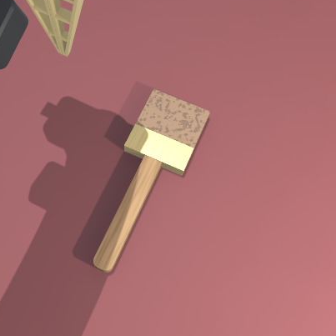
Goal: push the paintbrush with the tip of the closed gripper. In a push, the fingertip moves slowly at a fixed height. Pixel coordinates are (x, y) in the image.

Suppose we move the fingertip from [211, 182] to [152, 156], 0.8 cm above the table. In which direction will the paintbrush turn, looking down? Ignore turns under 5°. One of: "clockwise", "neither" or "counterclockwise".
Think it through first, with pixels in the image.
In the image, it goes mostly left.
The center of mass is at [154, 158].
The push's line passes through the center of mass.
Pushing left, through the center of mass, slides it with almost no turn.
Answer: neither
